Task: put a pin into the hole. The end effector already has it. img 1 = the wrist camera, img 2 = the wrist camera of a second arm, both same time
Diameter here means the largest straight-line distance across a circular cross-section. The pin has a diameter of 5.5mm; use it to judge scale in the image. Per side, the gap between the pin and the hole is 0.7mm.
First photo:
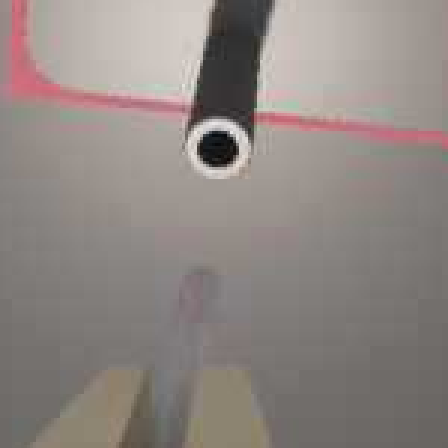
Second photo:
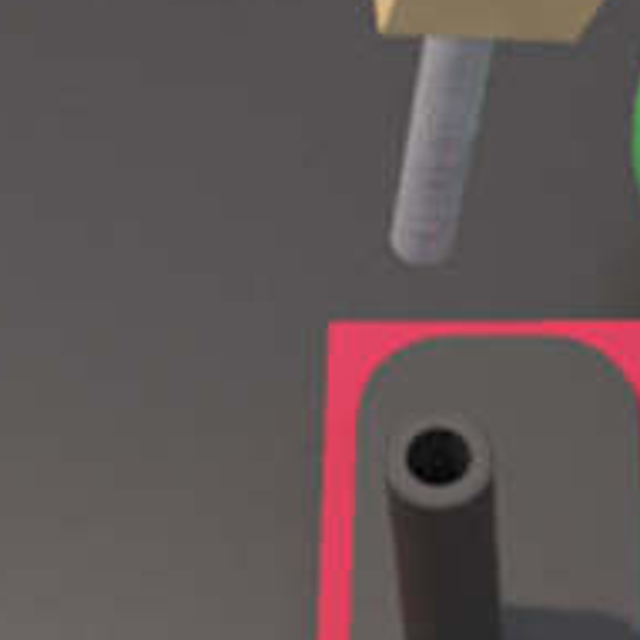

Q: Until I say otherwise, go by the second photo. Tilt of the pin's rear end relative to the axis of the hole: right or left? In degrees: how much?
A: right, 8°
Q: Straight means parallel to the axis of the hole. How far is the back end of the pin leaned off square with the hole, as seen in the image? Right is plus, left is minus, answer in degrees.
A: 8°
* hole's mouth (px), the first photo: [218, 149]
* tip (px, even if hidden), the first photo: [202, 284]
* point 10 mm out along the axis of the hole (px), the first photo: [214, 175]
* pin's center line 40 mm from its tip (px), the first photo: [176, 432]
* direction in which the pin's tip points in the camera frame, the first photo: [0.00, -0.11, 0.99]
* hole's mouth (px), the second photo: [438, 457]
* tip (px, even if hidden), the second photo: [421, 242]
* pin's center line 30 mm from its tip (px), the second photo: [457, 51]
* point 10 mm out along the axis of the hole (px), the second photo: [434, 411]
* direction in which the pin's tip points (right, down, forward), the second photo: [-0.03, 0.55, 0.83]
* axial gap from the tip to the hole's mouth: 43.8 mm
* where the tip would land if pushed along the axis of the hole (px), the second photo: [439, 461]
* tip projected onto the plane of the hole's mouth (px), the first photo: [221, 149]
